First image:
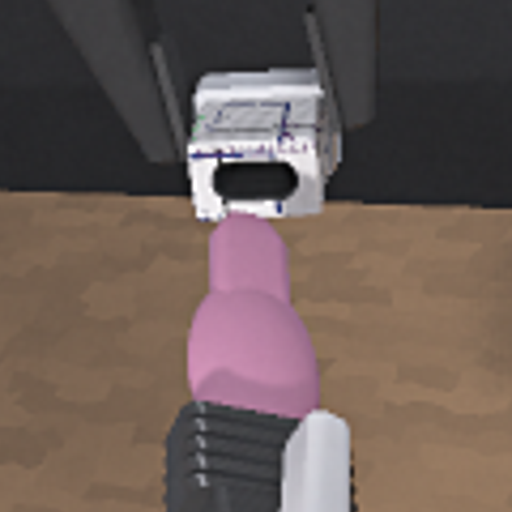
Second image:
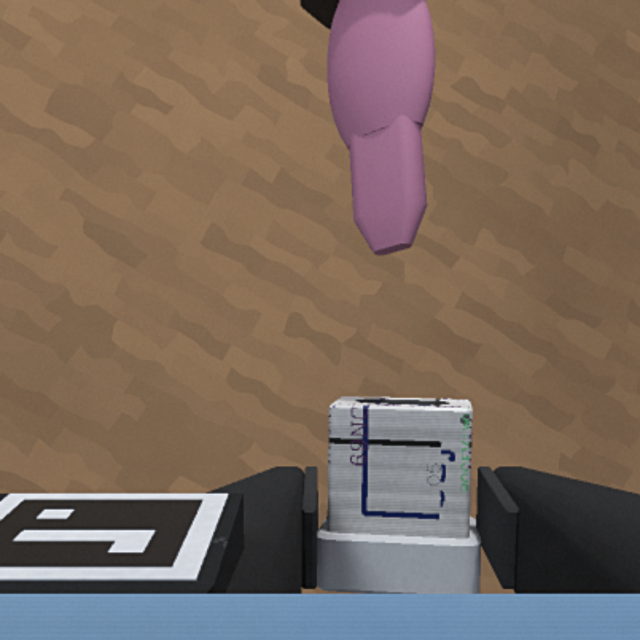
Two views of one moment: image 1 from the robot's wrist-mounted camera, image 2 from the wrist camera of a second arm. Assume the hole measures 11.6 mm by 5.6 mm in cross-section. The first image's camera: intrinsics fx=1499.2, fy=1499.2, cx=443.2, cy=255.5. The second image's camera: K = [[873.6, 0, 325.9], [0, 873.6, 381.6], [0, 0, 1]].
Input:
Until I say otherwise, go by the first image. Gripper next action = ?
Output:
Tilt the held part's tail end 10° left and 13° closer to the camera, pivoting on its tip. Roll it 27° counterclockwise, as seen from its tail end. Move the held part 4.1 mm farther from the camera. Then slide it straight in.

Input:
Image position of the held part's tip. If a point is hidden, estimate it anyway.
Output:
(247, 218)

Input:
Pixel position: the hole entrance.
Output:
(254, 181)

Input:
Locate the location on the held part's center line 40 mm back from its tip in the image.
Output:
(258, 459)

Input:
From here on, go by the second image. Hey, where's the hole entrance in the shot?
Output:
(402, 401)

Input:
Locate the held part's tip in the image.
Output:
(392, 249)

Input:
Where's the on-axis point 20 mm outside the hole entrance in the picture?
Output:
(405, 250)

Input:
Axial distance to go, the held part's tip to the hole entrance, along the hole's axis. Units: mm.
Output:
19.8 mm

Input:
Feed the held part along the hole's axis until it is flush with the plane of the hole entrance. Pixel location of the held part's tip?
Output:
(389, 404)

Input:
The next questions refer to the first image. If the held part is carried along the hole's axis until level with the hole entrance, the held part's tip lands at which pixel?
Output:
(261, 156)

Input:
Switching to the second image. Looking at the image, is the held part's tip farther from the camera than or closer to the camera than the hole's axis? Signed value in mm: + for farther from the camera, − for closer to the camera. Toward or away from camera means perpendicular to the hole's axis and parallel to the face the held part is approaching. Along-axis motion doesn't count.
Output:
-3.7

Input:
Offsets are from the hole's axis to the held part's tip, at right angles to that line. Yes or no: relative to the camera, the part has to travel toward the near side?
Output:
No
